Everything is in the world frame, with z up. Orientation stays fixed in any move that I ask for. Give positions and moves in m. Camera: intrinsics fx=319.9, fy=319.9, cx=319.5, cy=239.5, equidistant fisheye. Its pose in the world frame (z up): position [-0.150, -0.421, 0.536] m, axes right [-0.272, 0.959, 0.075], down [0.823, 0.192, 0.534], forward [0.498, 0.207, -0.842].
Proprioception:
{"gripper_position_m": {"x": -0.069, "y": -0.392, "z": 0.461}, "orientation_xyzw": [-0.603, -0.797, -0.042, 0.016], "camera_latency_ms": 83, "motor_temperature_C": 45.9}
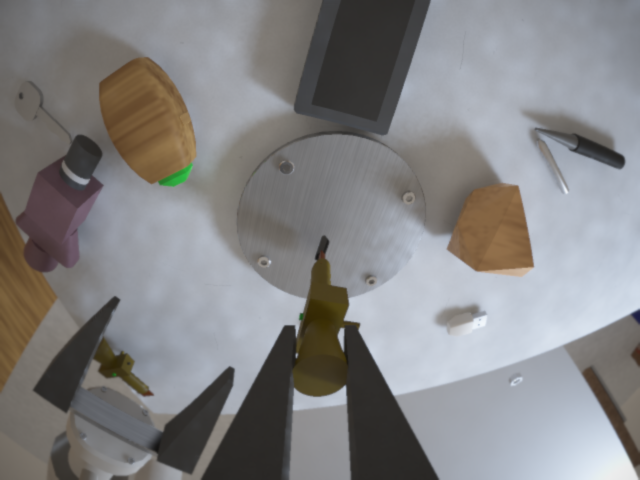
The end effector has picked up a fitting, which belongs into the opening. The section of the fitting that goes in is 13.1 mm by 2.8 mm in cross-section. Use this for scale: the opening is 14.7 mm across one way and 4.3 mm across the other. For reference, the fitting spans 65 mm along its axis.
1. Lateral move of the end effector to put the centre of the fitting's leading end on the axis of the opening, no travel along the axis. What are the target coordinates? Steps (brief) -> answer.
Now at {"x": -0.069, "y": -0.392, "z": 0.461}
Move by {"x": -0.003, "y": 0.001, "z": 0.000}
x: -0.069 - 0.003 = -0.072
y: -0.392 + 0.001 = -0.391
z: 0.461 + 0.000 = 0.461
So: {"x": -0.072, "y": -0.391, "z": 0.461}
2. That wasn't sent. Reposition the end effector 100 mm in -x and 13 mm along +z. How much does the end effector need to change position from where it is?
{"x": -0.100, "y": 0.000, "z": 0.013}
